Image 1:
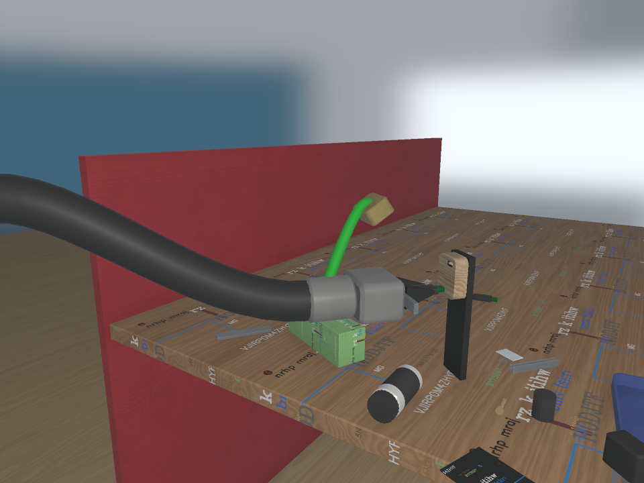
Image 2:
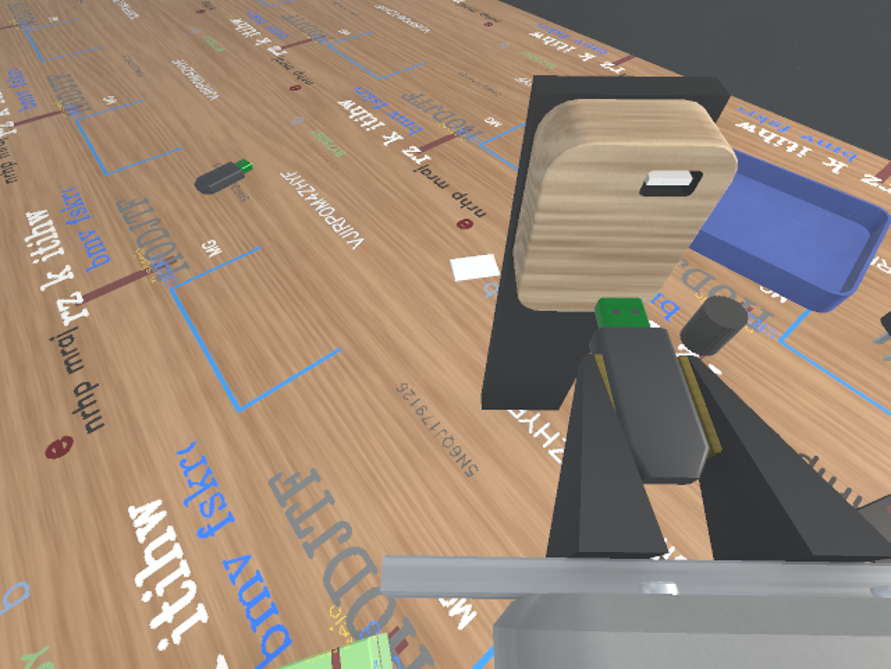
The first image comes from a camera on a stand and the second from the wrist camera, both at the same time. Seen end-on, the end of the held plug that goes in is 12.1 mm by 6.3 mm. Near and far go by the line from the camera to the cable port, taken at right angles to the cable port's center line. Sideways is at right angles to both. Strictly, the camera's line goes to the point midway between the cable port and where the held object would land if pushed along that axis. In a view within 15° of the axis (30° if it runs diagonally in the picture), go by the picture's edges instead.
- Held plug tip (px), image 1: (442, 288)
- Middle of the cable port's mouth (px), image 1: (450, 263)
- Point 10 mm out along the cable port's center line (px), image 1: (443, 264)
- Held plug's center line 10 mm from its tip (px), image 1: (435, 289)
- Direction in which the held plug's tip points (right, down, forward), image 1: [0.97, -0.06, 0.25]
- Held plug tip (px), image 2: (617, 304)
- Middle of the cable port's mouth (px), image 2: (670, 183)
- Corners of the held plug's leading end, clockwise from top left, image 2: (599, 296), (643, 297), (634, 311), (592, 310)
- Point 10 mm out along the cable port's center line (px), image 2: (684, 212)
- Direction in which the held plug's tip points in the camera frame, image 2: [0.01, -0.82, 0.57]
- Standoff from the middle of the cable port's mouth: 7.5 mm
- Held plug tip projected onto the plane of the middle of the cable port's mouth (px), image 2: (611, 284)
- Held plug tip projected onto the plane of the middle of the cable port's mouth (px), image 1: (447, 288)
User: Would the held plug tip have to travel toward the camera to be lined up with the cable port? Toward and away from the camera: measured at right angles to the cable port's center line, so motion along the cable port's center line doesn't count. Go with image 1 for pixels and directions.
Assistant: Yes
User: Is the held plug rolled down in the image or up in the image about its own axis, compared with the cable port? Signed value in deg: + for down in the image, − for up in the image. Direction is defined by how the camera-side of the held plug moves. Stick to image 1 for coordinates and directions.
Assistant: 0
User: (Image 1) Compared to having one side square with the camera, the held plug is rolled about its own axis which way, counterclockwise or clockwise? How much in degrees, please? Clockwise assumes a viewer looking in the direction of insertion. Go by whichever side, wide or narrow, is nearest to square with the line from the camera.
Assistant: Hard to tell from this view: somewhere between 45° clockwise and 3° counterclockwise. I'd look again from closer, or from another side.
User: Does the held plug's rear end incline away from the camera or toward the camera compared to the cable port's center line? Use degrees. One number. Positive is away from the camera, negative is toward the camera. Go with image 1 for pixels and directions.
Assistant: 0
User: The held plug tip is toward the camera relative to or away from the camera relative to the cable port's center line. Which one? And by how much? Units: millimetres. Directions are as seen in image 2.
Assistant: Away, 27.1 mm
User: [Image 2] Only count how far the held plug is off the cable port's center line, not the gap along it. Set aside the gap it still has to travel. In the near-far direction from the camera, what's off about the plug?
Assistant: It's too far from the camera.
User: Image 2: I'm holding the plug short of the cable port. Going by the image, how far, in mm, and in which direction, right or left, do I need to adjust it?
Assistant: 20.4 mm, right
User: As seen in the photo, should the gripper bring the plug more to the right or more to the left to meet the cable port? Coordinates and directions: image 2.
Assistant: It should bring it more to the right.
